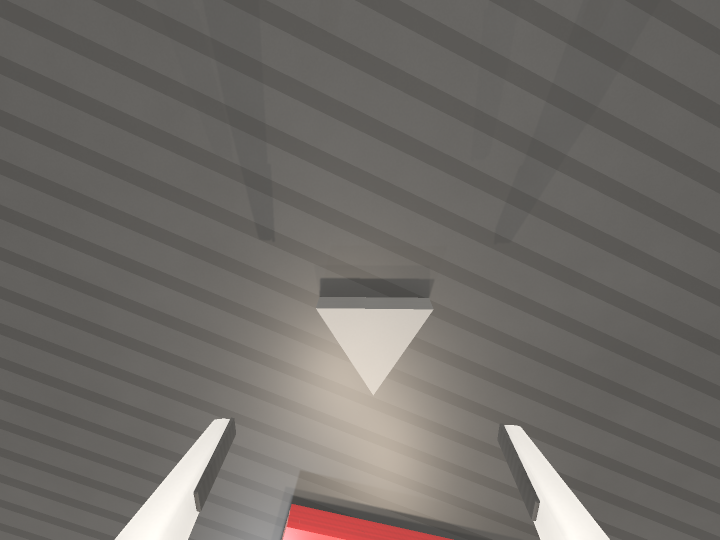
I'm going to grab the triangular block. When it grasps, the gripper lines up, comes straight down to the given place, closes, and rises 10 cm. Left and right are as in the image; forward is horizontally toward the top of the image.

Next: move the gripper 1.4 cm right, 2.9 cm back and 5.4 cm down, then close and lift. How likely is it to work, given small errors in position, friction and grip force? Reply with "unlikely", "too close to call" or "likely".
unlikely
